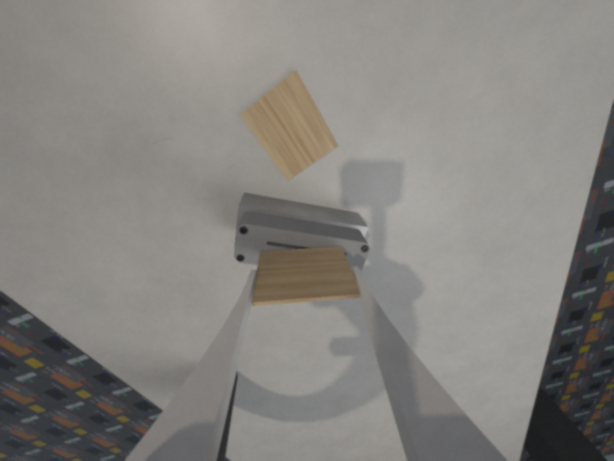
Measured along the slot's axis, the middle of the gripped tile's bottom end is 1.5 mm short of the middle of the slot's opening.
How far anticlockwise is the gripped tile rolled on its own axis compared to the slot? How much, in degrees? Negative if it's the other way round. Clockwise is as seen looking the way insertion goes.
14
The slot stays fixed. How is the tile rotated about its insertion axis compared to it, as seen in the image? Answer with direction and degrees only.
counterclockwise 14 degrees
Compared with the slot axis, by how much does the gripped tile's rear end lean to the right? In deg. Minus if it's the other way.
0
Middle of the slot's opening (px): [307, 249]
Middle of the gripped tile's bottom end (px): [301, 250]
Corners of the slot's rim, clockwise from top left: [267, 241], [346, 253], [345, 256], [266, 245]
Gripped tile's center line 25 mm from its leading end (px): [303, 268]
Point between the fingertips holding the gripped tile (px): [304, 271]
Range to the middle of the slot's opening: 19.7 cm
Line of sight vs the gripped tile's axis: 33°
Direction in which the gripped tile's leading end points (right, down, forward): [-0.07, -0.48, 0.88]
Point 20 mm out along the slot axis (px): [310, 263]
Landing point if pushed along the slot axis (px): [300, 249]
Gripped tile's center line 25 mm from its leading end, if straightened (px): [303, 268]
